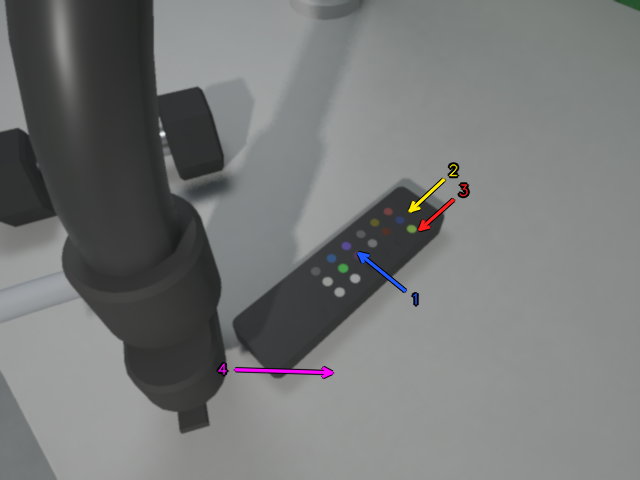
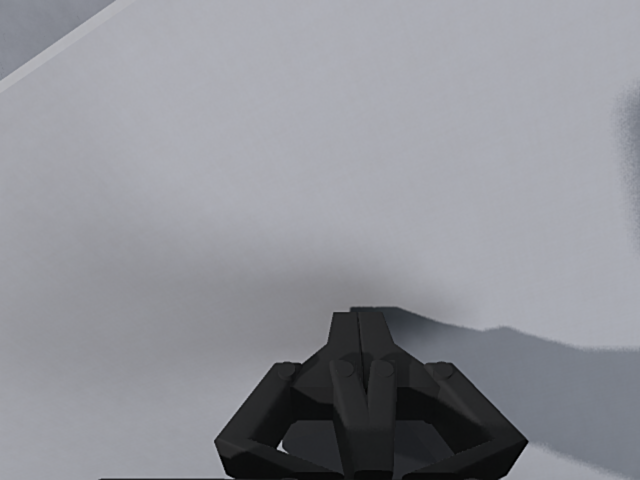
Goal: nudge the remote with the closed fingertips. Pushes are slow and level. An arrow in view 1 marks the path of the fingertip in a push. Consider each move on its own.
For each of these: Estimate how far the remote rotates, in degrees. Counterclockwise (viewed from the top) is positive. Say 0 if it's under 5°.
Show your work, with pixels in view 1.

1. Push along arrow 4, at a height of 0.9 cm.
Center of mass: (346, 272)
Path: (236, 369) to (331, 372)
Looking along the push, its line passes 7.7 cm right of the center of mass.
Pushing on the right turns it counterclockwise.
Answer: 23

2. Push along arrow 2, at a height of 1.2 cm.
Center of mass: (346, 272)
Path: (443, 180) to (410, 210)
The line of the push goes through the center of mass.
That leaves almost no lever to turn it.
Answer: 0
